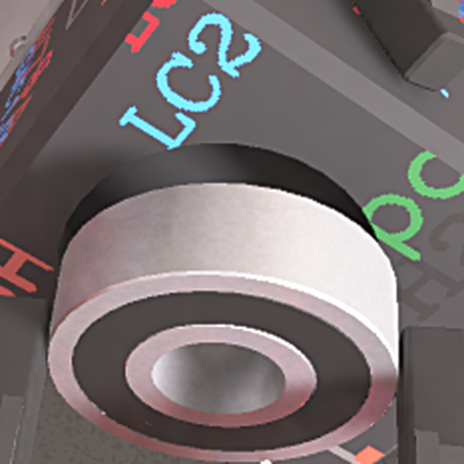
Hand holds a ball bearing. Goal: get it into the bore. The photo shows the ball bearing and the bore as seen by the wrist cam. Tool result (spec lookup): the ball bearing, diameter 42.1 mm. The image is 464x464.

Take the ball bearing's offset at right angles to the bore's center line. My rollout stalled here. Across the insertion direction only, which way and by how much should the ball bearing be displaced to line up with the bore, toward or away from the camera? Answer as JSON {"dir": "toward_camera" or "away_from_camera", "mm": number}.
{"dir": "away_from_camera", "mm": 2.5}
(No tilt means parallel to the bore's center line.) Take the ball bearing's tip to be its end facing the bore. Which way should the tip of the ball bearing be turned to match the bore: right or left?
Left
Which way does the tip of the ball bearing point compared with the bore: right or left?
Right
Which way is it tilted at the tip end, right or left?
right
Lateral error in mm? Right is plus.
1.1 mm
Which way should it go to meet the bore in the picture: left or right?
Left
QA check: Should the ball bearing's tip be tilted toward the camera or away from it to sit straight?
The tip should be tilted 14° away from the camera.
